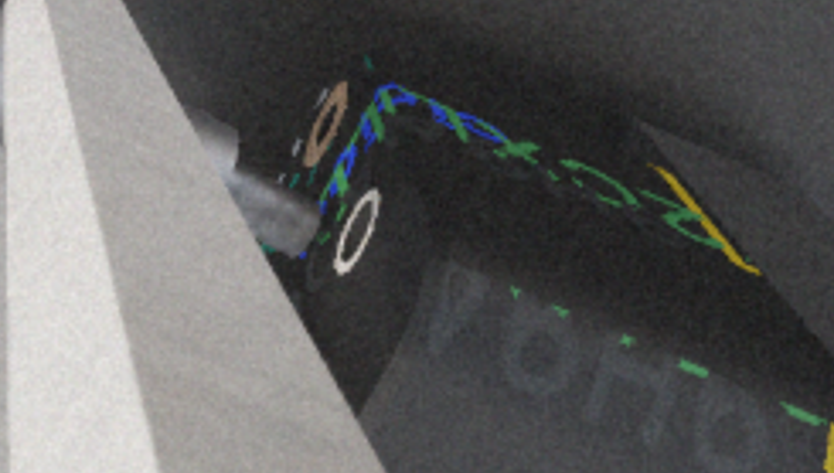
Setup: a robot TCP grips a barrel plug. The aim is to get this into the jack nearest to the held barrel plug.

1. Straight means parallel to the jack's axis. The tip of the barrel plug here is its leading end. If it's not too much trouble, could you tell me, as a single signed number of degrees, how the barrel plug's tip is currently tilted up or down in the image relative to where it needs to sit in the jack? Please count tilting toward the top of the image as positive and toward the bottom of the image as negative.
-3.6°

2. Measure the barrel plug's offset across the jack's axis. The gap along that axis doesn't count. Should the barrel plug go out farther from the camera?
No

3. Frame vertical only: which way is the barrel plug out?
Toward the bottom

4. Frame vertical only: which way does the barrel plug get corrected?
Toward the top

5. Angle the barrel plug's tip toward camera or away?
toward

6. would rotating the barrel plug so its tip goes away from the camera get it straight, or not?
no
